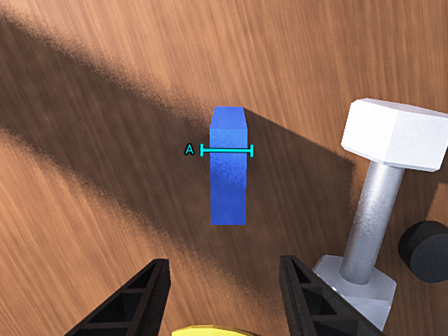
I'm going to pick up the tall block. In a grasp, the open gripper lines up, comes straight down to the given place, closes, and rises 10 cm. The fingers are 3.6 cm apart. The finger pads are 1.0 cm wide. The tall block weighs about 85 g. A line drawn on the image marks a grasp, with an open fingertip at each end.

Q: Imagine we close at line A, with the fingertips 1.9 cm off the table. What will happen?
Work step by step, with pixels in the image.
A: Open fingertips: (201, 149) and (251, 150)
Way in: clear.
The fingers overlap it by 6.1 cm from their tips.
Width at the pads: 2.0 cm
Once gripped, the pads press on it head-on.
Weight: about 85 g
Center of mass: (228, 159), 0.1 cm horizontally from the middle of where it's gripped
The pads can hold that.
Answer: It's held firmly, and lifts cleanly.
